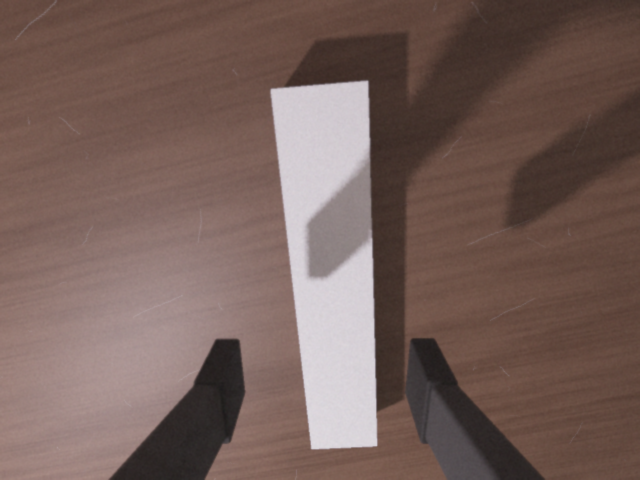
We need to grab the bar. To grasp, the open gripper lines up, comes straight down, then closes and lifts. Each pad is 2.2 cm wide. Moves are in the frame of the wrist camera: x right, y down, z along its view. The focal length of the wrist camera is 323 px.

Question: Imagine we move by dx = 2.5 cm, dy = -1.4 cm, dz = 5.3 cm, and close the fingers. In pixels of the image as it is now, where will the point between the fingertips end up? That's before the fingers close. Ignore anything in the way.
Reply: (371, 301)

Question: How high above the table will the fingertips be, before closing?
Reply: 0.3 cm

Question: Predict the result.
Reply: A finger hits the bar on the way in.
